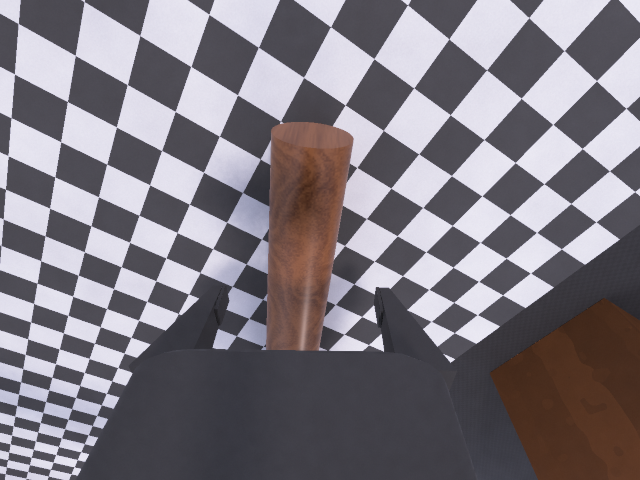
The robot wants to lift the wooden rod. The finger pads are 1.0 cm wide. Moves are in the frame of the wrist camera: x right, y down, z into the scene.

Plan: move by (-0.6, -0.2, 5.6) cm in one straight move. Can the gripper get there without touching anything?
Yes
